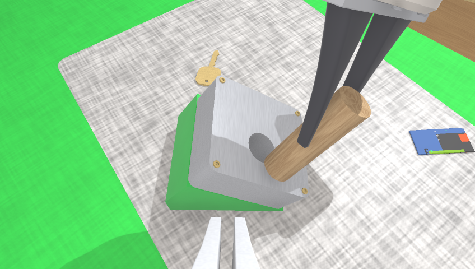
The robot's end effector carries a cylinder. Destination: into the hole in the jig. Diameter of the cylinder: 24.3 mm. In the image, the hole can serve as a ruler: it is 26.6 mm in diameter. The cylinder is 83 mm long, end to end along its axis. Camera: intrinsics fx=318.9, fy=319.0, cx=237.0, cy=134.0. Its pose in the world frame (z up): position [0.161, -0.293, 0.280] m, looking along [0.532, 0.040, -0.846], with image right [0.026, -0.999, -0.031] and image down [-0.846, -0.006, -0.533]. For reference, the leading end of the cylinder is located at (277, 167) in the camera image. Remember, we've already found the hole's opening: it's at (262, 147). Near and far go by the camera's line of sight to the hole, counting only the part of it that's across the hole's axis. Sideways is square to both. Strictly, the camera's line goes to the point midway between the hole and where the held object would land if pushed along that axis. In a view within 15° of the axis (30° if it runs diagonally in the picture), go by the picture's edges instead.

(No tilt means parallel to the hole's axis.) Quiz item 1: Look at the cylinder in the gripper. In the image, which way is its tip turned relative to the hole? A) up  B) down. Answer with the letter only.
B
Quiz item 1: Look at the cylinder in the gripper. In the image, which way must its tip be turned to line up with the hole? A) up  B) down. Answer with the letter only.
A
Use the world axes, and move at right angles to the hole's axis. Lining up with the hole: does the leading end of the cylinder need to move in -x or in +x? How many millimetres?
+x, 18 mm
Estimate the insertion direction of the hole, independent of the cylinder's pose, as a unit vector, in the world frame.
[0.00, 0.57, -0.82]
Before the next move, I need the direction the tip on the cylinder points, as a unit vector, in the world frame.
[-0.11, 0.50, -0.86]
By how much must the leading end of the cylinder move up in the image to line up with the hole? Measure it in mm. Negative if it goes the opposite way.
20
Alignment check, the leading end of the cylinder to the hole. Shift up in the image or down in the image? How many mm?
up, 20 mm
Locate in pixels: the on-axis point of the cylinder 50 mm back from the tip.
(319, 131)
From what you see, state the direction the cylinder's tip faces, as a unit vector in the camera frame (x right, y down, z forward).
[-0.48, 0.55, 0.69]
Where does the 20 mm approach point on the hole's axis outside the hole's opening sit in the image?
(277, 137)
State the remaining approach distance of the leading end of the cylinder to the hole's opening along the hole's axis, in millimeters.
6 mm
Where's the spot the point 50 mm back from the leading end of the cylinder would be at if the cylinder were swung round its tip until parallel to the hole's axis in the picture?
(325, 140)
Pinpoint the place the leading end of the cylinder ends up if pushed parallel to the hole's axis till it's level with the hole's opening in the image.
(272, 170)
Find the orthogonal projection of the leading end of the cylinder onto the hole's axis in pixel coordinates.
(266, 144)
